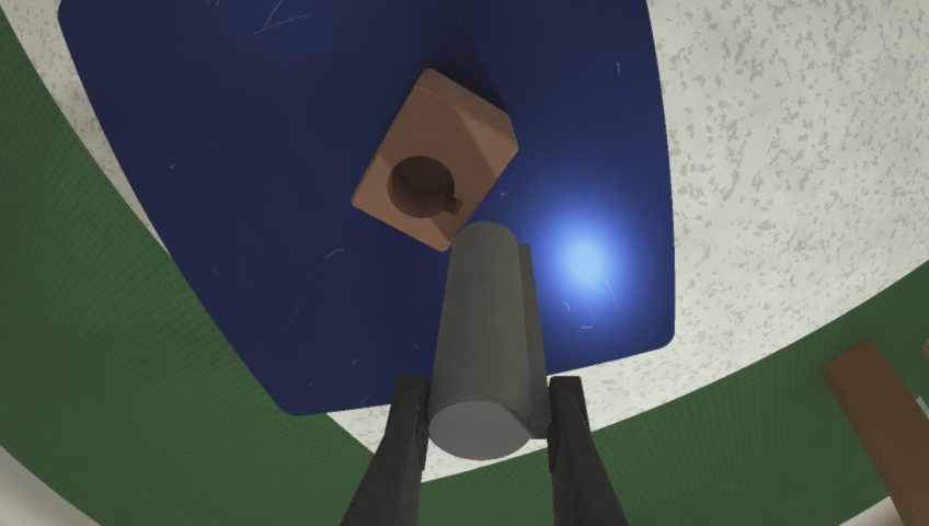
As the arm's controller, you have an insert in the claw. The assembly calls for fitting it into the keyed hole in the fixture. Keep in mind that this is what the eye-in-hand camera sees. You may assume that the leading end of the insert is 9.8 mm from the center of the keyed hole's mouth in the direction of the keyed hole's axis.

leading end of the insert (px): (485, 249)
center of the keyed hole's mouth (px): (420, 187)
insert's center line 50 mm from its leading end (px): (483, 315)
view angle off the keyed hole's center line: 25°
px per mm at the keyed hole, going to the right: 2.1
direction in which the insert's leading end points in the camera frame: [0.05, -0.52, 0.85]
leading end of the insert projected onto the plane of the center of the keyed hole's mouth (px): (484, 239)
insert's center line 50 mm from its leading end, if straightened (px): (488, 318)
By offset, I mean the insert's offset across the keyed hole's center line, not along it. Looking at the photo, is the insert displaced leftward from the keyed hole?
No
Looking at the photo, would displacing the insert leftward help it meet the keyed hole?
Yes
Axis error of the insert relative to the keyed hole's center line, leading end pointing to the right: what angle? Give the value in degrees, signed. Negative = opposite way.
3
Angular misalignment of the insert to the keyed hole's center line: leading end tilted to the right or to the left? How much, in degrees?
right, 3°
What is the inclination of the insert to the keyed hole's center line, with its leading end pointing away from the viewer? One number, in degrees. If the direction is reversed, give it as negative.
2
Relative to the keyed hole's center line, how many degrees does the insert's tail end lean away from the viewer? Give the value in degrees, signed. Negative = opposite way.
-2
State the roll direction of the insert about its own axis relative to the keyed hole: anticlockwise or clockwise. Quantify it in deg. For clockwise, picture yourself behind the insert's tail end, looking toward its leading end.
anticlockwise, 33°
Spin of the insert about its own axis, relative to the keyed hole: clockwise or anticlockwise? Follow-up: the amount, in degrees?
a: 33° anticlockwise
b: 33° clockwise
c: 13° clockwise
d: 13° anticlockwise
a
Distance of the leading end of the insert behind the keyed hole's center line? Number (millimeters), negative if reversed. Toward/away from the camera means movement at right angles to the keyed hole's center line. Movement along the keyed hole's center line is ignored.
25.4
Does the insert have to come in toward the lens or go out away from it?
in
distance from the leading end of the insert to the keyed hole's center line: 41.0 mm
